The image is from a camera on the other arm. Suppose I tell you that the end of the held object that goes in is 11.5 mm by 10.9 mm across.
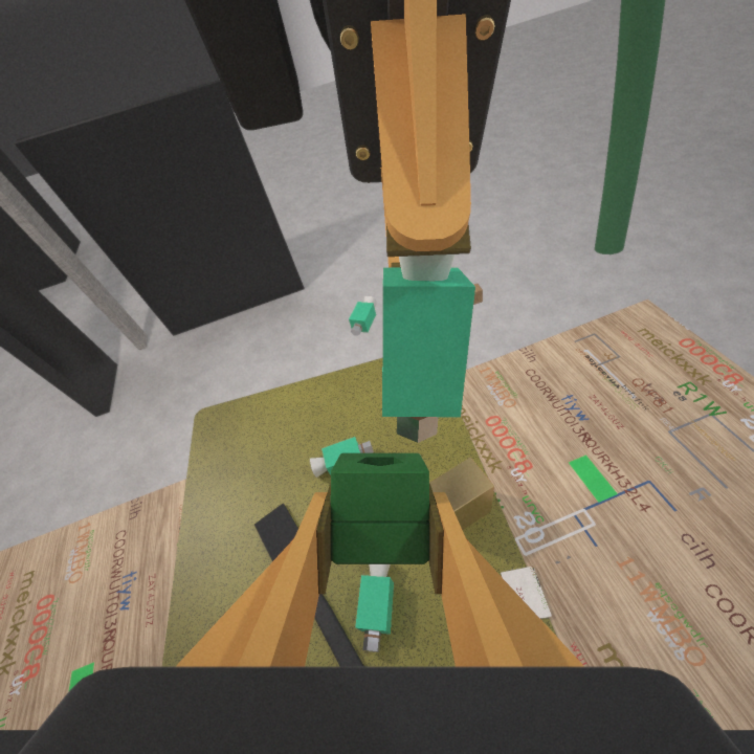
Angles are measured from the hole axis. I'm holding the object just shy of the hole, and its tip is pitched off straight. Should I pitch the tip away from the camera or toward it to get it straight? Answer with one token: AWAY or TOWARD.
TOWARD

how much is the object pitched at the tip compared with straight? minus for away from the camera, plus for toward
-27°

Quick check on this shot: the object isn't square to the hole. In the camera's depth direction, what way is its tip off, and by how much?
Away from the camera, 27°

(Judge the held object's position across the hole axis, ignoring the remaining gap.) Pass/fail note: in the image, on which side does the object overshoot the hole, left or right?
Right

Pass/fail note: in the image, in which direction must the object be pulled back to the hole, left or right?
Left
